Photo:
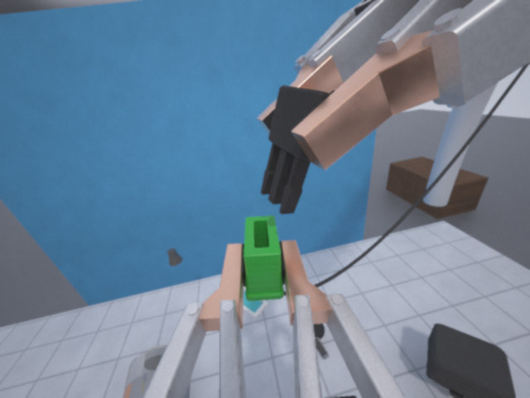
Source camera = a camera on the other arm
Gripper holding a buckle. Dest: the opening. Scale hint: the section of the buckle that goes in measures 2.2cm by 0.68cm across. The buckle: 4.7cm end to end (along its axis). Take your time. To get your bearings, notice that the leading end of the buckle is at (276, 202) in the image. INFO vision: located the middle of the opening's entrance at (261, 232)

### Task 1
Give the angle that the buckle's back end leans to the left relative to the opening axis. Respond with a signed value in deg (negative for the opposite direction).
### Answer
-15
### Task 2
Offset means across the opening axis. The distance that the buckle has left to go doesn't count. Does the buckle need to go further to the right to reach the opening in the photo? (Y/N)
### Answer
N
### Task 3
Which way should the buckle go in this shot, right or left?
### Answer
It should go left.
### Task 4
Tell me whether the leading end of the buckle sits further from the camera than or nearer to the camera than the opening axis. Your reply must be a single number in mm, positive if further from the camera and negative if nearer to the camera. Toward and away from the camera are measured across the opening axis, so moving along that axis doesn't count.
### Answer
-3
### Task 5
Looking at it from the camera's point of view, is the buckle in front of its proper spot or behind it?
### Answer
front
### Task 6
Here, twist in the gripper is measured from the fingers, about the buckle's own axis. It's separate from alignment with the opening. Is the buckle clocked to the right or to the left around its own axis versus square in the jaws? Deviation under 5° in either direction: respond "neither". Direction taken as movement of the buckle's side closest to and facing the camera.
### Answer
Right
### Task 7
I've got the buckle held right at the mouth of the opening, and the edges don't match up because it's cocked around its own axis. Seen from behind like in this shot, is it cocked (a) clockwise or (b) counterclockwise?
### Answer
b
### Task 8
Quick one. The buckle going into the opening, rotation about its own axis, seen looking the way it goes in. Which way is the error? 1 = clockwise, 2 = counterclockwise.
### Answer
2
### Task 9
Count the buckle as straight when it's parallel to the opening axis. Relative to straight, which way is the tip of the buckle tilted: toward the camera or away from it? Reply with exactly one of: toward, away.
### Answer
toward
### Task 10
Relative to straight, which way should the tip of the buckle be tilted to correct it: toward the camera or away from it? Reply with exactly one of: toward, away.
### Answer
away
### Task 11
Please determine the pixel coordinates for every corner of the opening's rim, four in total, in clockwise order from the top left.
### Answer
(253, 220), (266, 220), (269, 247), (254, 248)
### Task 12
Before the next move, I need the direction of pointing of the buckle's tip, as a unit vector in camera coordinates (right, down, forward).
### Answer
[-0.22, 0.87, 0.44]
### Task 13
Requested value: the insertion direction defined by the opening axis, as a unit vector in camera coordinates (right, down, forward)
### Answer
[0.04, 0.87, 0.48]
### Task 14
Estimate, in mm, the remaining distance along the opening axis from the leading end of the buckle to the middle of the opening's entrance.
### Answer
19 mm
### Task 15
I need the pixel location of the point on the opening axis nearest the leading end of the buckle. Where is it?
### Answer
(259, 199)
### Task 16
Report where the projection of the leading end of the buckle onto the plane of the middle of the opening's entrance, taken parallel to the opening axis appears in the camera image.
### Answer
(276, 236)
